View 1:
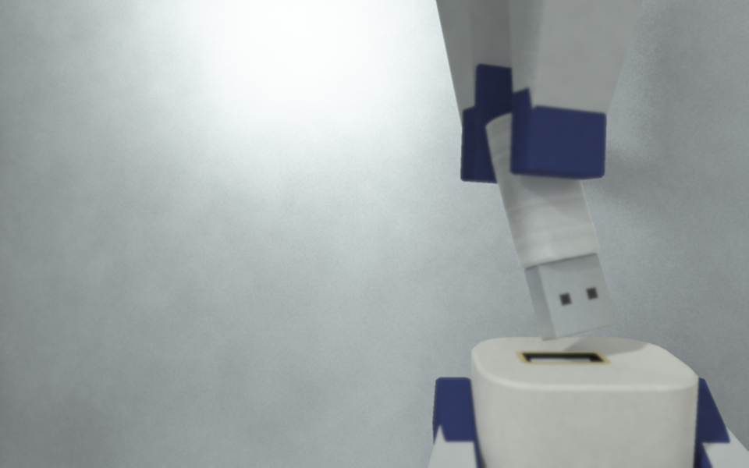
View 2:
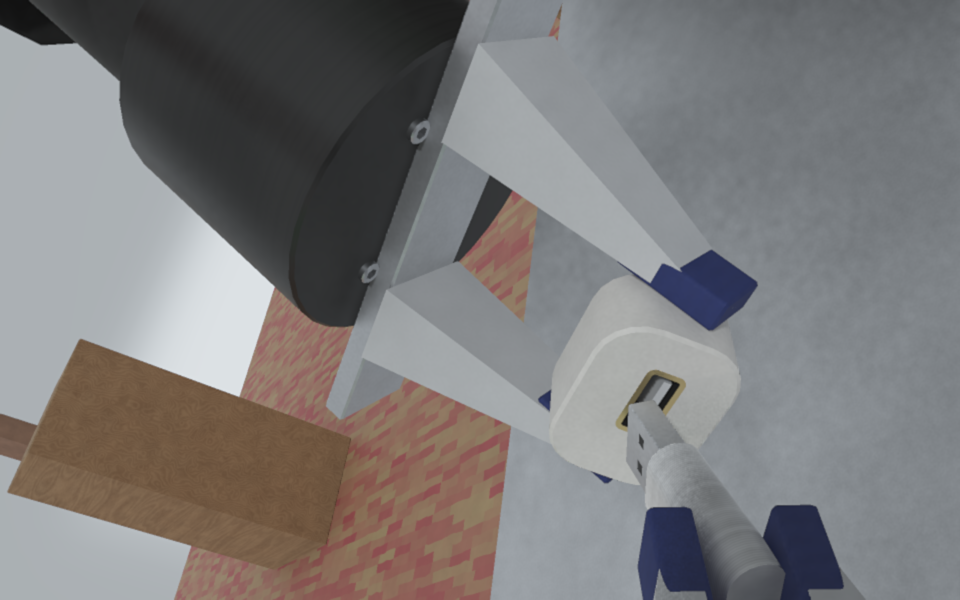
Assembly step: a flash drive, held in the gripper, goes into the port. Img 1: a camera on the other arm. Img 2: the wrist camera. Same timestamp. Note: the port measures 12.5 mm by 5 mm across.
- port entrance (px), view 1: (562, 357)
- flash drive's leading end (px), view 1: (579, 332)
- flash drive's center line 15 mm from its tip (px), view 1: (555, 243)
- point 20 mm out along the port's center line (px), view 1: (566, 237)
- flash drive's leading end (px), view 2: (639, 430)
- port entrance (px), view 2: (649, 404)
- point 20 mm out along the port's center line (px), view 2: (656, 493)
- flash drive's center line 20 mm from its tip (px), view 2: (694, 512)
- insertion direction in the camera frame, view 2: [0.11, -0.57, 0.82]
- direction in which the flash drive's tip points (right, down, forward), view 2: [-0.24, -0.46, 0.85]
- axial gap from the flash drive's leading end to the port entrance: 4 mm
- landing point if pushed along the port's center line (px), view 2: (638, 412)
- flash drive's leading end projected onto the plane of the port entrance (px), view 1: (578, 359)

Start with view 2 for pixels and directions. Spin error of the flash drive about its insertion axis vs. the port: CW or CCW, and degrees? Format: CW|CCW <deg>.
CCW 23

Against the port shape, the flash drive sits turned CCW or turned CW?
CCW

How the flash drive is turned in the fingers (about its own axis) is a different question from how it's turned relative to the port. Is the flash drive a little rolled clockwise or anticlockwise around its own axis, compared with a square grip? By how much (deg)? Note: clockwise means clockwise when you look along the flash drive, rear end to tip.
1° anticlockwise

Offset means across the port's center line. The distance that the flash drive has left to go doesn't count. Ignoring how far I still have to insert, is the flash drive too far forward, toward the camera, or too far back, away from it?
It's too far back.

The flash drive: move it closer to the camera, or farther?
Closer

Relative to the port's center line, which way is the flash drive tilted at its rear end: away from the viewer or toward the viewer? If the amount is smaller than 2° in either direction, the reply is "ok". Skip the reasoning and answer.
toward

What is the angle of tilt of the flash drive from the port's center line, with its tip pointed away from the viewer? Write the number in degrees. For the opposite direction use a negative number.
3

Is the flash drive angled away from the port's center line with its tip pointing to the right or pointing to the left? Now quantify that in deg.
21° left

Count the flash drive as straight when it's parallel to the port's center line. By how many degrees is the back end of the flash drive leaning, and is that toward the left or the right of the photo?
21°, toward the right.
